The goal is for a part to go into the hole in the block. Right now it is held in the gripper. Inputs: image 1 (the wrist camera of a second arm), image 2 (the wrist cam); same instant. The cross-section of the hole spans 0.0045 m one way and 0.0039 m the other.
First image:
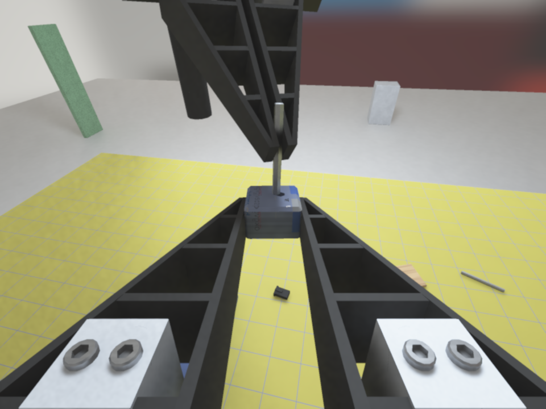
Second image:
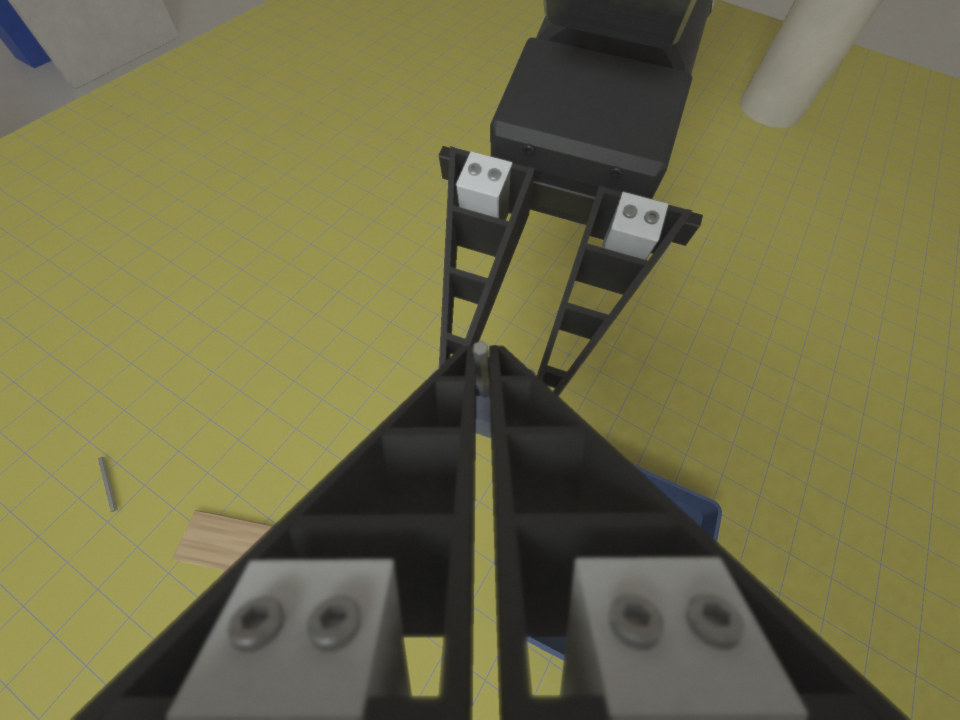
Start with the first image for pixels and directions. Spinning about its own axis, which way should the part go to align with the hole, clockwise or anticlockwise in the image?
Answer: It should go clockwise.
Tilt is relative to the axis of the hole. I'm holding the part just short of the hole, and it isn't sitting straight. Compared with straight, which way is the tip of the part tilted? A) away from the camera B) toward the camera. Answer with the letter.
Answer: B
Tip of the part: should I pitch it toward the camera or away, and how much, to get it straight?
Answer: Away, 2°
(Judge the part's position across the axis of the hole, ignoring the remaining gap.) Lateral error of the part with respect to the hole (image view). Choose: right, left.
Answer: Left
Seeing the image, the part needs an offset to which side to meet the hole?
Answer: The right
